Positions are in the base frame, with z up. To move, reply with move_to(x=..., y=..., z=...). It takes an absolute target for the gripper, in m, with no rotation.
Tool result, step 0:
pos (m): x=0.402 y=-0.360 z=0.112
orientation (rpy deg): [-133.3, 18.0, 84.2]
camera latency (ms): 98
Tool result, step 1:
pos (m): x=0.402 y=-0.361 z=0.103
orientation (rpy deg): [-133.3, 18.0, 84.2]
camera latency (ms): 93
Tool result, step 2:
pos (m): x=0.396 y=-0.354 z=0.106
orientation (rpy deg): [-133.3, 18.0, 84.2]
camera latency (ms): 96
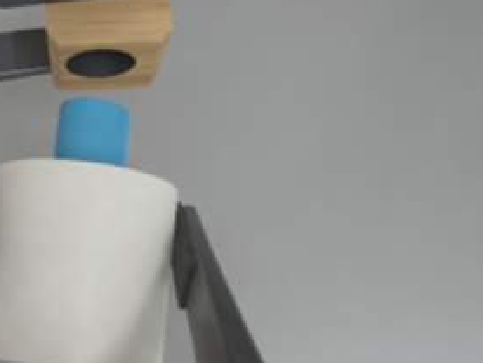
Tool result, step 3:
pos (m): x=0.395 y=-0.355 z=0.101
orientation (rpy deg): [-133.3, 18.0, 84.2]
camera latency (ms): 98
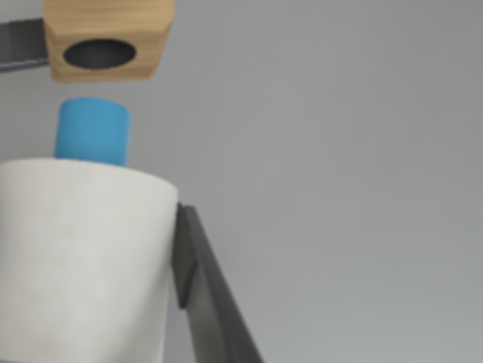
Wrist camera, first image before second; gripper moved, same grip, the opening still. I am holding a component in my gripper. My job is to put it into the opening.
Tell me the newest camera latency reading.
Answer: 98 ms

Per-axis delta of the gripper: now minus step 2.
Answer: x=-0.001 y=-0.001 z=-0.005
